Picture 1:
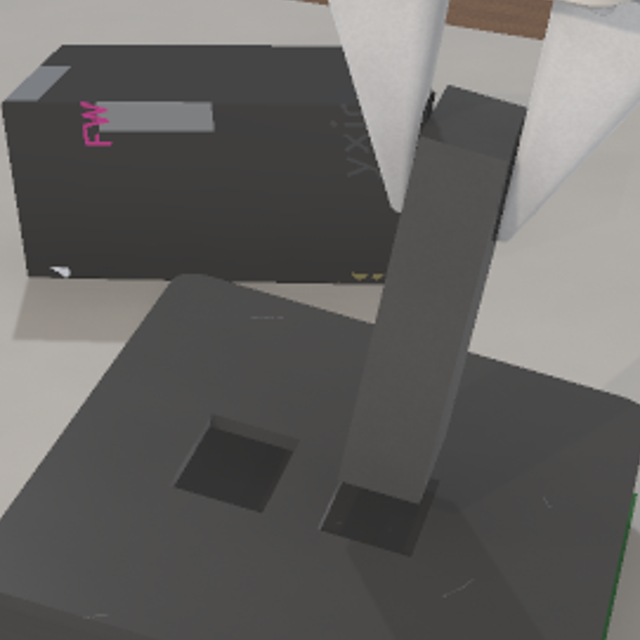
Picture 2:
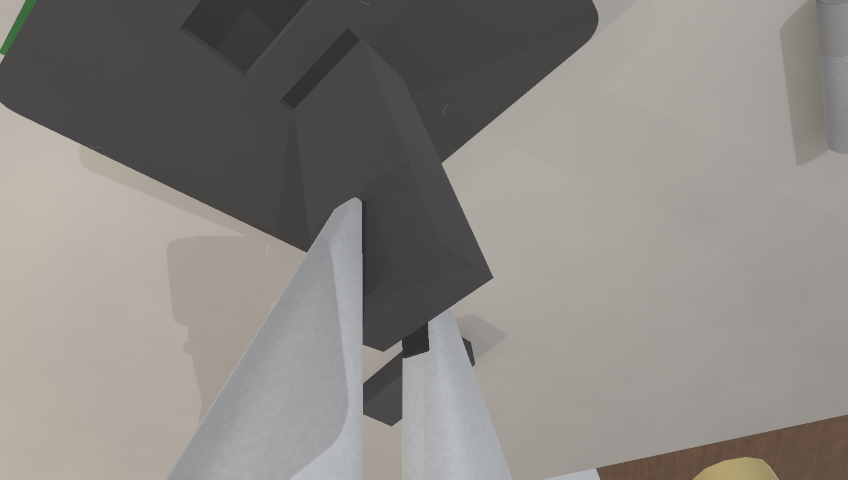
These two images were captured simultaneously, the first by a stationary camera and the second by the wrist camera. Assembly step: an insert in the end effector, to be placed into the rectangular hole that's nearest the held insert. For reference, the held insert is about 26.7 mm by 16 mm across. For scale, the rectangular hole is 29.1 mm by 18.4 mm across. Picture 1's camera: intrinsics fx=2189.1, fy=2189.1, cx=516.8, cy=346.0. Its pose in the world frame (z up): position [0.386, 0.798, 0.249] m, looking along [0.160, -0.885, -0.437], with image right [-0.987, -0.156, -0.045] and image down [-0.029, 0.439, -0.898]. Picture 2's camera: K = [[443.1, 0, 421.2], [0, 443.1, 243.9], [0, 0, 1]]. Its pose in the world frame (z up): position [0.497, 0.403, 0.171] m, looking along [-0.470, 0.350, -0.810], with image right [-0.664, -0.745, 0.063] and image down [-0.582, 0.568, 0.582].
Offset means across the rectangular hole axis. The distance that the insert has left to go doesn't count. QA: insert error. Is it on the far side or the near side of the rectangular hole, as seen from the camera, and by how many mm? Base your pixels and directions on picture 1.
Far side, 3.5 mm
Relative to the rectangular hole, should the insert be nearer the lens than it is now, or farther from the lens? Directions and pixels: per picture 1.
Nearer
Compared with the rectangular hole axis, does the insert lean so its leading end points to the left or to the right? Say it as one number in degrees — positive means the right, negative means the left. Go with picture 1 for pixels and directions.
0.0
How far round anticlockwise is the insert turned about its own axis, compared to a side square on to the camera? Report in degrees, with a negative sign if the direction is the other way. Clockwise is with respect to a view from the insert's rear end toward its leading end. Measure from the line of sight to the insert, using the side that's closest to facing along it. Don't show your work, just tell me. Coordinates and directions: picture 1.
-4.7
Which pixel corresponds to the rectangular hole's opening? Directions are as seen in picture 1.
(380, 504)
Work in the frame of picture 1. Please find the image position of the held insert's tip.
(392, 457)
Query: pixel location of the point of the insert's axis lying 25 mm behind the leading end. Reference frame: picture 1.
(420, 347)
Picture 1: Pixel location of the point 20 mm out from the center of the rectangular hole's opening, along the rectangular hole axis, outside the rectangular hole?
(402, 417)
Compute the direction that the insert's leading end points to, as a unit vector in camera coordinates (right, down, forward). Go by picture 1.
[-0.23, 0.85, 0.46]
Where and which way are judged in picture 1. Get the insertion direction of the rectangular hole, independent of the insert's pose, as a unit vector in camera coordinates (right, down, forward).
[-0.23, 0.85, 0.46]
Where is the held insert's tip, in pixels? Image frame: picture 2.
(348, 93)
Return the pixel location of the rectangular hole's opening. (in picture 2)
(336, 87)
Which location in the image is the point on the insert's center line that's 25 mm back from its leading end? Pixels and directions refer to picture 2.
(363, 145)
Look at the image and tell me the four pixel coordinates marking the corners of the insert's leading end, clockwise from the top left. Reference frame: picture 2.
(361, 37), (402, 78), (337, 140), (294, 108)
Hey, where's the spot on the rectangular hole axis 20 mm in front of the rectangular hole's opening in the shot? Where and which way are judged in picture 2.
(346, 124)
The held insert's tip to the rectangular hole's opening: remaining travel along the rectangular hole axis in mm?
8.7 mm
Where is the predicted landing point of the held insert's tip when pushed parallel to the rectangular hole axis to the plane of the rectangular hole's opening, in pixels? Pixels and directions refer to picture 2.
(344, 78)
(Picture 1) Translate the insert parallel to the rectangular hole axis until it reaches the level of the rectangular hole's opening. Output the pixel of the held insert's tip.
(383, 495)
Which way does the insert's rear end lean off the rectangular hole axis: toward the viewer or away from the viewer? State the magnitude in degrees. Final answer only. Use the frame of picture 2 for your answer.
0.0°
